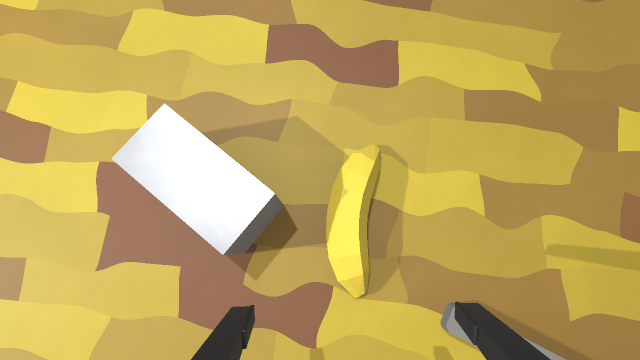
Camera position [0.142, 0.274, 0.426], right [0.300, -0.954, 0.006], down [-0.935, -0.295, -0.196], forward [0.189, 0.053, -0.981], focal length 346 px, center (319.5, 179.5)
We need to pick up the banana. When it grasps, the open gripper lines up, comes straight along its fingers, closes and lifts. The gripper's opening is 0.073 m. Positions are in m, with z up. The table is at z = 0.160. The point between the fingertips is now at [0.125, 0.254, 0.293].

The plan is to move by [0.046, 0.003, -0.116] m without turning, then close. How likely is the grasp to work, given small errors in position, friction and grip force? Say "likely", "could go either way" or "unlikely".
could go either way
